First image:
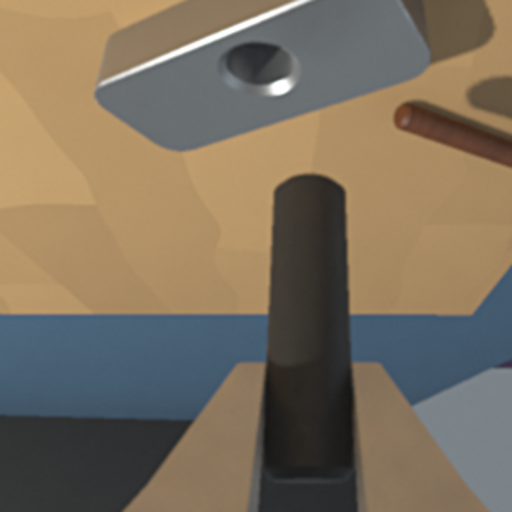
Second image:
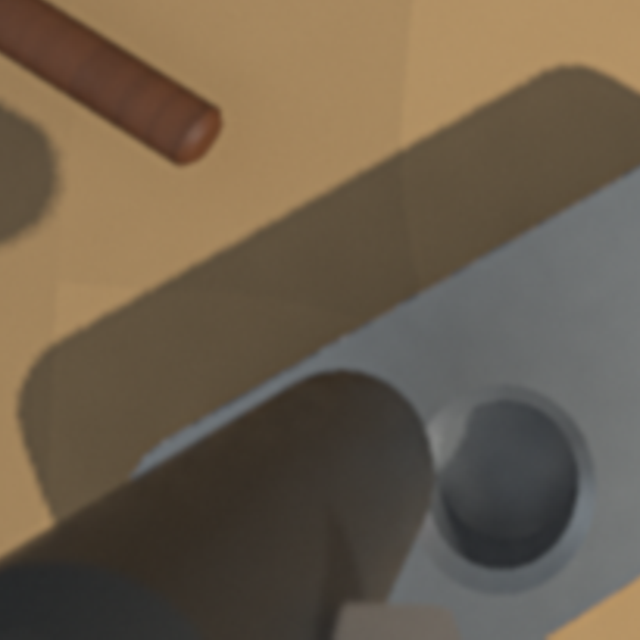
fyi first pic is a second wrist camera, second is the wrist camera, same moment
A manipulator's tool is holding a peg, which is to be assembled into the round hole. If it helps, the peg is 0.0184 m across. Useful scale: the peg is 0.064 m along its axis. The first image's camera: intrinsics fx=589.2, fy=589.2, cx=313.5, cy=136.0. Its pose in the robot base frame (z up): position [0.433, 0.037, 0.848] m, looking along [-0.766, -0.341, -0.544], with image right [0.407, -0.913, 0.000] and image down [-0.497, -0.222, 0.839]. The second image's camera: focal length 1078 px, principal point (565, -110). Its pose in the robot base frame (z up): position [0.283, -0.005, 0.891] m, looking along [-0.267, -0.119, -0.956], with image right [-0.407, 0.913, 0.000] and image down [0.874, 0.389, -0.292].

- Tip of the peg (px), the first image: (309, 187)
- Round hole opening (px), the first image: (259, 70)
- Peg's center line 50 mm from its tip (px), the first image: (308, 401)
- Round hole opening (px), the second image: (502, 487)
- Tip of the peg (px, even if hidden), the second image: (339, 471)
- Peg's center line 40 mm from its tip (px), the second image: (203, 624)
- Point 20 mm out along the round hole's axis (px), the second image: (491, 533)
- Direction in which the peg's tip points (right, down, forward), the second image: [0.00, 0.29, 0.96]
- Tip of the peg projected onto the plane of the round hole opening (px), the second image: (391, 414)
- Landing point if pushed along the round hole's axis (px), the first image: (310, 88)
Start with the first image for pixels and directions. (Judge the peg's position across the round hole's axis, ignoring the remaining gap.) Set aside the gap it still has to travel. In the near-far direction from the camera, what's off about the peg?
It's too far from the camera.
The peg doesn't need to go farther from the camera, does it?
No, it doesn't.
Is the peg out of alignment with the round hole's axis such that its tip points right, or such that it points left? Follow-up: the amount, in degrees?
0 degrees
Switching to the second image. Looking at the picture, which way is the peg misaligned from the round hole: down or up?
Up
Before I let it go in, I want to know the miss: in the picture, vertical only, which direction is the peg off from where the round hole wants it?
Up
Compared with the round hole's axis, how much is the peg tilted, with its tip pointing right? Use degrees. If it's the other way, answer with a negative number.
0
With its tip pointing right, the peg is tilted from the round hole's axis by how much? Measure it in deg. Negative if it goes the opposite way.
0
